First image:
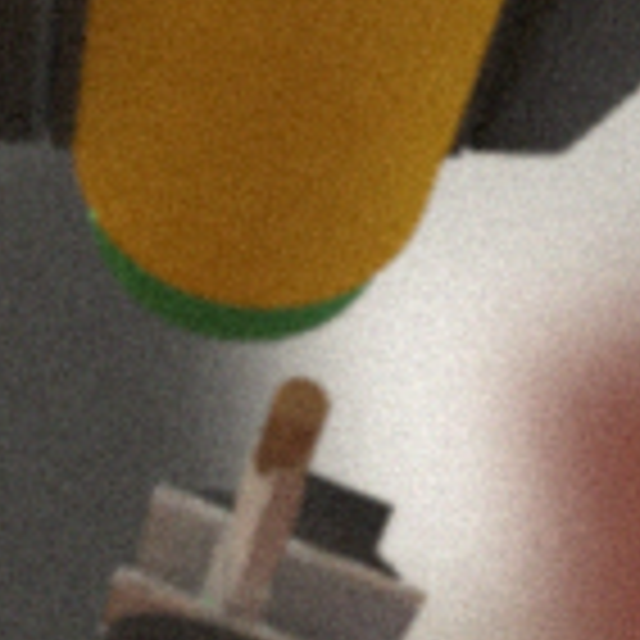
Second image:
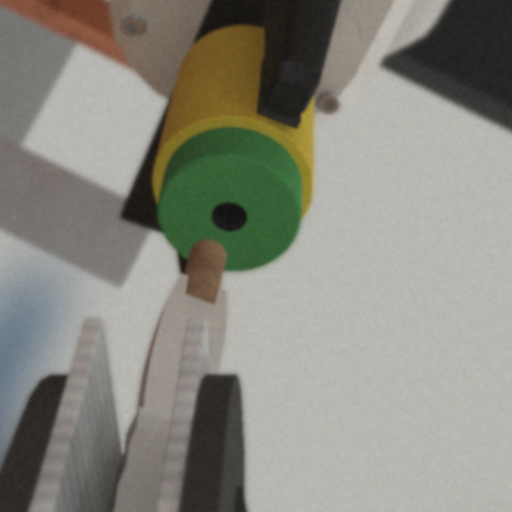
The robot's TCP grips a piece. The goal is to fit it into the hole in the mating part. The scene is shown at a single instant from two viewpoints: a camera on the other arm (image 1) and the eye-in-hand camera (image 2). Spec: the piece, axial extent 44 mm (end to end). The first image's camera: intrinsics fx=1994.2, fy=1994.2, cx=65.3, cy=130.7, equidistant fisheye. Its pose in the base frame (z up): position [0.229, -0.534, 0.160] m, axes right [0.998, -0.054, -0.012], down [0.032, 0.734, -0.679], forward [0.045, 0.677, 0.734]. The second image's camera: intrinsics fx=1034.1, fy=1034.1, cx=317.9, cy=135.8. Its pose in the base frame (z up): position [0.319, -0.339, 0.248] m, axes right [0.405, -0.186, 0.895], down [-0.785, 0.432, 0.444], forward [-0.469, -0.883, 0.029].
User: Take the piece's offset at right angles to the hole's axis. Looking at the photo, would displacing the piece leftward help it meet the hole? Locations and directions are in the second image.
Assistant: No

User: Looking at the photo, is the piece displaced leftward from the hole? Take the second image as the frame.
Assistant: Yes

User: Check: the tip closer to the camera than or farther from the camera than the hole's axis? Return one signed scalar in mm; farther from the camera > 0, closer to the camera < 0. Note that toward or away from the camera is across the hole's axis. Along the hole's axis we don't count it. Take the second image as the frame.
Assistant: -7

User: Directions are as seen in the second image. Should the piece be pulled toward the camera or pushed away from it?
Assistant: pushed

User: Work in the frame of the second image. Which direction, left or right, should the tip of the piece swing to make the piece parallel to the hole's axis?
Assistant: left

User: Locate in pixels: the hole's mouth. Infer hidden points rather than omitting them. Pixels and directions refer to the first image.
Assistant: [239, 217]

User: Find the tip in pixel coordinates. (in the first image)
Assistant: [302, 400]

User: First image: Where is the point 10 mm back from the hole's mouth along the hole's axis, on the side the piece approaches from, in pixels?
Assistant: [219, 299]

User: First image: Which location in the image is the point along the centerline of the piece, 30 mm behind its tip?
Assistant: [237, 587]

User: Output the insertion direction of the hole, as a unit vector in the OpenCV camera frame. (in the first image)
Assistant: [0.05, -0.58, -0.81]

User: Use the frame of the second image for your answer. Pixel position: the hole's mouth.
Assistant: [229, 216]

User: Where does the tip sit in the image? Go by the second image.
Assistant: [208, 253]

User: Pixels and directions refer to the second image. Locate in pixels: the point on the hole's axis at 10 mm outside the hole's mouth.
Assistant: [222, 265]

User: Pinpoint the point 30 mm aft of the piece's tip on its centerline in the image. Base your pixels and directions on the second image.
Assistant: [157, 471]

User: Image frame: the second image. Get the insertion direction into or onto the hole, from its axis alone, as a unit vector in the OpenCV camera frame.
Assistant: [0.00, -0.51, 0.86]

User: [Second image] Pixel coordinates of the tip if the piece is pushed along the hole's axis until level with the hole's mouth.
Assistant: [221, 168]

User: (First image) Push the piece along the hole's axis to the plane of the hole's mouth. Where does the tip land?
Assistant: [346, 268]
